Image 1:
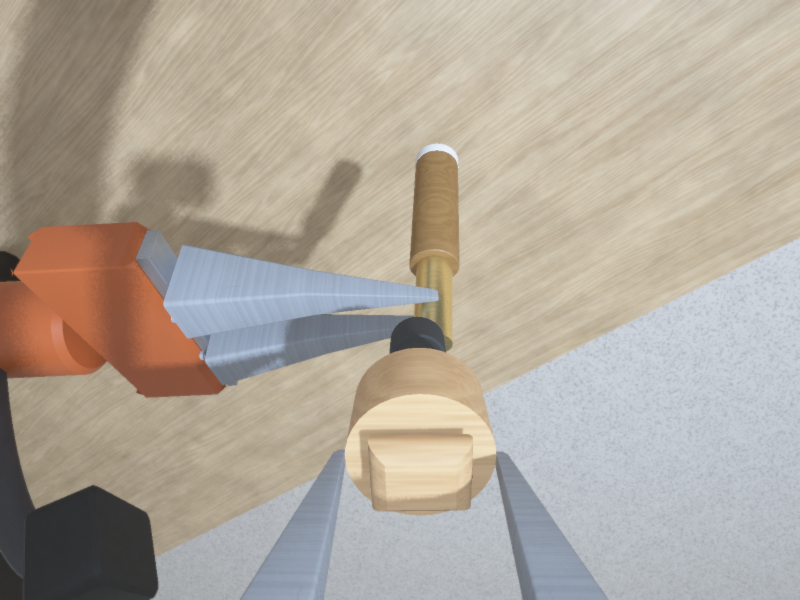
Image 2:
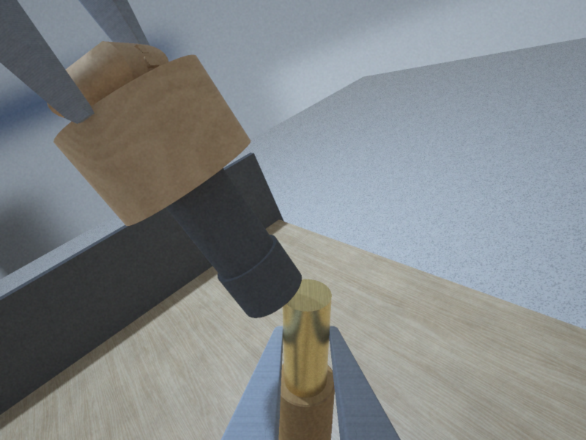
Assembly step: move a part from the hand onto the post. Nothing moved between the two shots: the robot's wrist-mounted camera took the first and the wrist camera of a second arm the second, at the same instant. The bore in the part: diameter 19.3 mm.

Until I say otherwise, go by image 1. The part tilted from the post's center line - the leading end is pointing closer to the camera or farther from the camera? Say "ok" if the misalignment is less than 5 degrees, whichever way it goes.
farther

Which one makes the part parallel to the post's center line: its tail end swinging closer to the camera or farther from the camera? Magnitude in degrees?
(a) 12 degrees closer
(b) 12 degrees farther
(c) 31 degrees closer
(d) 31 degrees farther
d
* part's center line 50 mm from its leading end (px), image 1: (419, 407)
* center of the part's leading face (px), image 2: (273, 292)
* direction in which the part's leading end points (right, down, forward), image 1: [0.01, -0.38, 0.92]
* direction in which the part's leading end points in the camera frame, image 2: [0.51, 0.78, 0.35]

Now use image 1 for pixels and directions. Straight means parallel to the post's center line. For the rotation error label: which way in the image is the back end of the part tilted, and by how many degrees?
Right, 2°

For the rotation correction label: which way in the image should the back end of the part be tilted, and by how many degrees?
Left, 2°
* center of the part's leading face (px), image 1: (417, 340)
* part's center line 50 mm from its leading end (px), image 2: (186, 176)

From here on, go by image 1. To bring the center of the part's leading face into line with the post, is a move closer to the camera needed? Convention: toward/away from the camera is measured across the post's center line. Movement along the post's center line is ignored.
no

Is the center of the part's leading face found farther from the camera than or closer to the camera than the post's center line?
closer
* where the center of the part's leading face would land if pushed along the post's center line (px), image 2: (274, 306)

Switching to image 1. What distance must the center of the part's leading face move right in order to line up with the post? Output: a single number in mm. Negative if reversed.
6.9
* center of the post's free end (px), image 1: (432, 343)
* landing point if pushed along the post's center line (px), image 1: (417, 329)
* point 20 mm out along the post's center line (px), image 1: (431, 382)
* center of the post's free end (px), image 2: (306, 294)

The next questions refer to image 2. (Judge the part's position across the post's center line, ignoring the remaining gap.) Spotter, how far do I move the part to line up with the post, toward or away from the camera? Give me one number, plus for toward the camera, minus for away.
-6.3 mm

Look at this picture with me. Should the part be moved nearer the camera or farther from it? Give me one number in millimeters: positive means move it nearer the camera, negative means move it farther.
-6.3 mm
